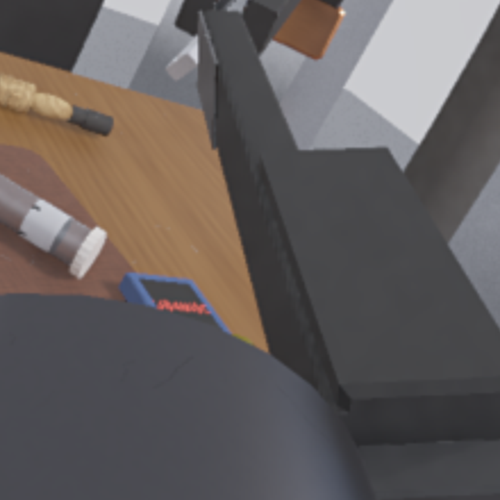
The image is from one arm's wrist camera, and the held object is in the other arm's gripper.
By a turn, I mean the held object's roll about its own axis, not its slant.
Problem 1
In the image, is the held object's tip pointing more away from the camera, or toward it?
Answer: toward
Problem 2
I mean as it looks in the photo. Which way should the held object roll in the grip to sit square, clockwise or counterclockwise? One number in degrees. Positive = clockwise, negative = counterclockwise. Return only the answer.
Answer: -26.0
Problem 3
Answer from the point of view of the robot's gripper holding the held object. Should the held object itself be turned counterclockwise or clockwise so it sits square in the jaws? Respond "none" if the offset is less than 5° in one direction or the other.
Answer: clockwise
